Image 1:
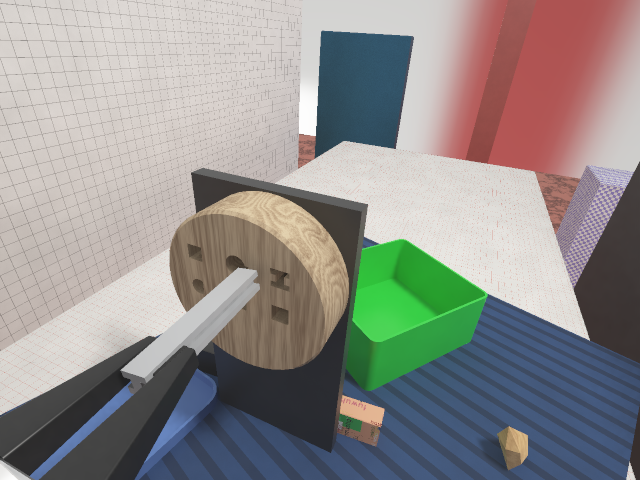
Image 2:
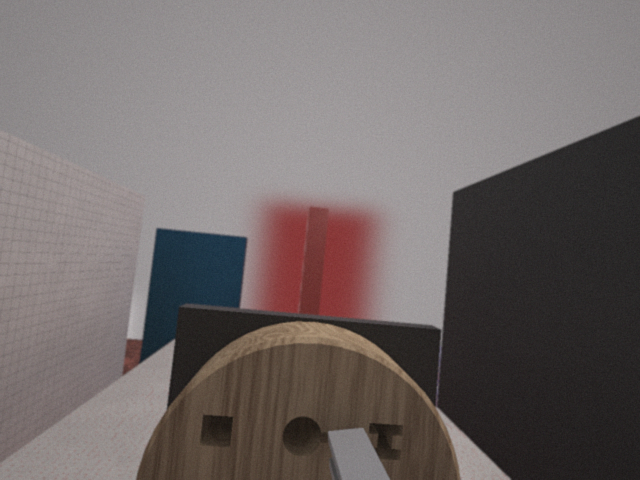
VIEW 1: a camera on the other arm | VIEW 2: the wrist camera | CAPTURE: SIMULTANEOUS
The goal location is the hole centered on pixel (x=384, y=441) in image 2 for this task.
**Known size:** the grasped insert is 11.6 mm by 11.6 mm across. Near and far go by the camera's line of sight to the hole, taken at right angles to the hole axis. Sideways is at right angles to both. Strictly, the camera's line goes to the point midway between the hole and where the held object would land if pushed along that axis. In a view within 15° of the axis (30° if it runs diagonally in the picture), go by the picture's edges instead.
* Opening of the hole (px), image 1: (279, 279)
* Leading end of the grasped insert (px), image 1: (249, 278)
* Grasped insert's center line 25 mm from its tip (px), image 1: (221, 305)
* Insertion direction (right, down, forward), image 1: [0.41, -0.44, 0.80]
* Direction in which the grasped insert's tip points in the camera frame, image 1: [0.37, -0.44, 0.82]
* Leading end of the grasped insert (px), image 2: (346, 448)
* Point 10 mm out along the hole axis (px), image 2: (392, 457)
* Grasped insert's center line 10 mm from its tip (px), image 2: (352, 465)
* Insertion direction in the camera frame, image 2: [-0.08, 0.06, 1.00]
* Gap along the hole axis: 7.3 mm
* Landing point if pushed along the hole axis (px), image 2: (343, 437)
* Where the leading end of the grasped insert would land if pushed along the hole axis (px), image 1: (256, 271)
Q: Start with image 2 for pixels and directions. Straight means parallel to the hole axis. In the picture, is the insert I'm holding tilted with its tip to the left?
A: Yes
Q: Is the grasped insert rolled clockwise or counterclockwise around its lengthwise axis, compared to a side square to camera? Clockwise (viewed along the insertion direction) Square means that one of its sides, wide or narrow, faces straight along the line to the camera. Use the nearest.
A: Clockwise
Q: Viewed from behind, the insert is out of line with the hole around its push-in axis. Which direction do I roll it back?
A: Clockwise
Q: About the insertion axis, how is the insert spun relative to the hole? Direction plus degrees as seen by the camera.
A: CCW 8°
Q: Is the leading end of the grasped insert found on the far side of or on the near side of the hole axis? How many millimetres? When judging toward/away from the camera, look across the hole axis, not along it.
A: 7.4 mm to the near side
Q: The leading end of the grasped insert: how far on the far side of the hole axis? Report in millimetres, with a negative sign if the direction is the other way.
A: -7.4
